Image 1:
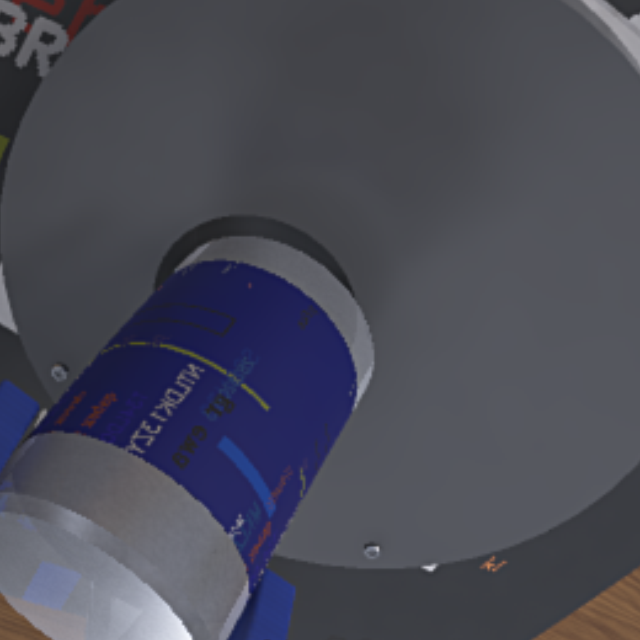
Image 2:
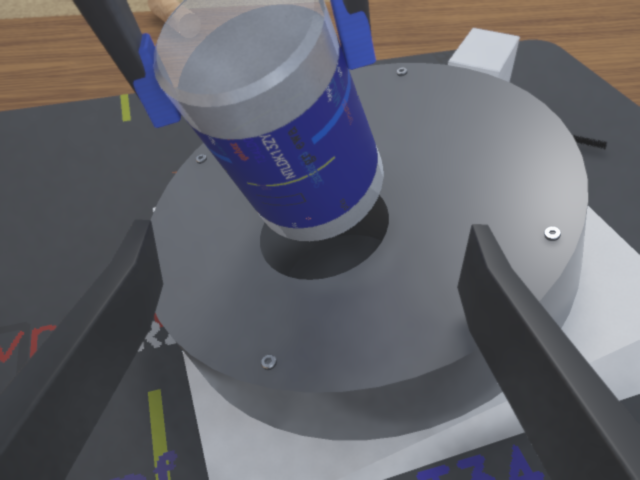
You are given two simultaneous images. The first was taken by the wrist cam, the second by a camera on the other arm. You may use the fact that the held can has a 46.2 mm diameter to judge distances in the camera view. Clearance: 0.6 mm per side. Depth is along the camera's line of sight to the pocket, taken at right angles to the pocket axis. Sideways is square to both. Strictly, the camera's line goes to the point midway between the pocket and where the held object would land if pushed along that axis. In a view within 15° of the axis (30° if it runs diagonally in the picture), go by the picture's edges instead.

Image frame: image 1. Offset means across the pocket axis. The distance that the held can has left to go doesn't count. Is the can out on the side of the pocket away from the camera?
No
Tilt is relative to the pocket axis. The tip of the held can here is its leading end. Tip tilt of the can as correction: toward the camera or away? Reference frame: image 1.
As correction, the tip should be tilted 11.2° away from the camera.
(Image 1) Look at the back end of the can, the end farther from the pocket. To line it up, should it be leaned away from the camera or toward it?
Toward it
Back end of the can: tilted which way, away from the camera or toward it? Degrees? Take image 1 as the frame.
Away from the camera, 11.2°
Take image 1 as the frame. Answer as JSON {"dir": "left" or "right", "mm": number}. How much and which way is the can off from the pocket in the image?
{"dir": "right", "mm": 5}
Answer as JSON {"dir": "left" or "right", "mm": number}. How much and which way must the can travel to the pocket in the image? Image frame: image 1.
{"dir": "left", "mm": 5}
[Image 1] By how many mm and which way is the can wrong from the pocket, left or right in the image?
5 mm right
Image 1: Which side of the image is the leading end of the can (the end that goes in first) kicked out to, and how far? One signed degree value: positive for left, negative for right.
-8.2°
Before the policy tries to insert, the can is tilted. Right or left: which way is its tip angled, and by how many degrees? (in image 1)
Right, 8.2 degrees
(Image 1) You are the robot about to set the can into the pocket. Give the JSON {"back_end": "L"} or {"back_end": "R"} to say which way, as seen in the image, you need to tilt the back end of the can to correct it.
{"back_end": "R"}
